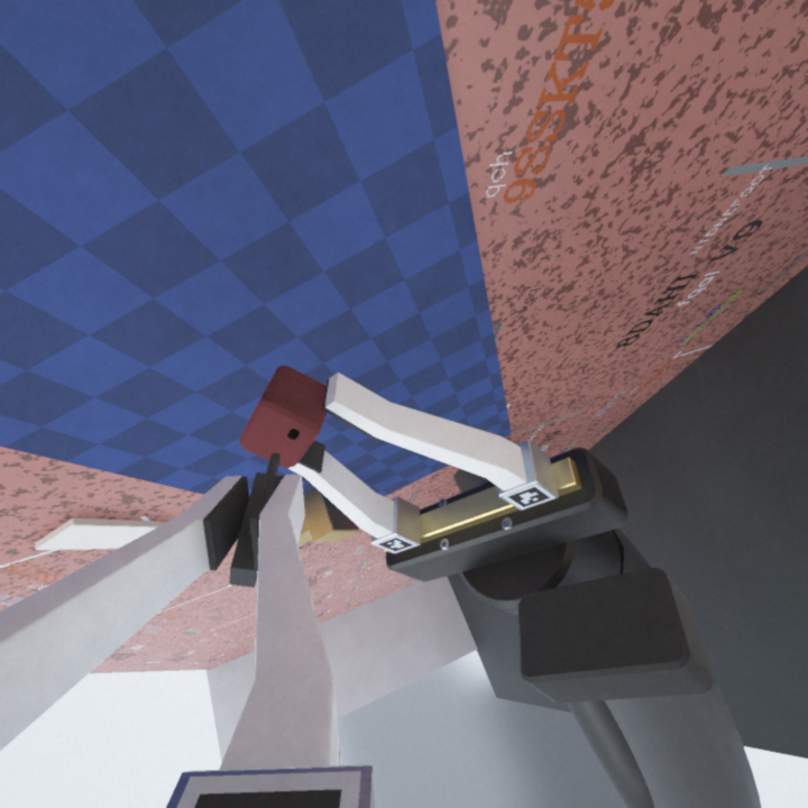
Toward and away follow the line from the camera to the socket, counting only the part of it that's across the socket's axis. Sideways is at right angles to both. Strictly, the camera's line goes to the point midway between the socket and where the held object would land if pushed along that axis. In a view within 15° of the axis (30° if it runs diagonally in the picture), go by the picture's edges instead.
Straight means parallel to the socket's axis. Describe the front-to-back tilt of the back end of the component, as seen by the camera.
Leaning toward the camera

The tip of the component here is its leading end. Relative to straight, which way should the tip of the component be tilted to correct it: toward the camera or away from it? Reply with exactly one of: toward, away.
toward

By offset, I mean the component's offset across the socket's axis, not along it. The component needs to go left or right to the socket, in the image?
Right

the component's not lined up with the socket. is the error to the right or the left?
to the left

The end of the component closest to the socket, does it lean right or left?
It leans left.

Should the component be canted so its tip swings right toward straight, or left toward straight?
Right

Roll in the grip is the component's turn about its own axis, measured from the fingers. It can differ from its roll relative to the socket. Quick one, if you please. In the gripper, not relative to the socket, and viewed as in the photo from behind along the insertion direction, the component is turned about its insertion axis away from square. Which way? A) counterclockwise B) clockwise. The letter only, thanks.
B

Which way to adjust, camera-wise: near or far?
Near.

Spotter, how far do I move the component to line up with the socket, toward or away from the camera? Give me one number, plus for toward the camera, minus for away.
+0.9 mm

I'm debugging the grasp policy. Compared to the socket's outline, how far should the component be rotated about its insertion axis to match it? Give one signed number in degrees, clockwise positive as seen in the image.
15°
